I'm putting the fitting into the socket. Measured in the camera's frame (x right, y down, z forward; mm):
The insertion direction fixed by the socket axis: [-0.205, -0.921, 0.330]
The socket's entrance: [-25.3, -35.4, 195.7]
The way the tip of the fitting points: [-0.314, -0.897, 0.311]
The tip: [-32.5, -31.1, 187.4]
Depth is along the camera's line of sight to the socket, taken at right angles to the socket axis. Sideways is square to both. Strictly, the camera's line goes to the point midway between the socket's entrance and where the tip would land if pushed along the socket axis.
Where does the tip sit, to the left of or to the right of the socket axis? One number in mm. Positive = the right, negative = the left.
-9
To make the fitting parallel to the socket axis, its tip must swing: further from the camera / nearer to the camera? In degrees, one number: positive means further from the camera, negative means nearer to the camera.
0
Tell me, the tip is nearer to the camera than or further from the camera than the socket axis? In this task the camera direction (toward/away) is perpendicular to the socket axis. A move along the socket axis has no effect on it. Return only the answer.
Nearer
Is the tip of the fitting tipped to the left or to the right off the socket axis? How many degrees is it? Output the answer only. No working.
Left, 7 degrees
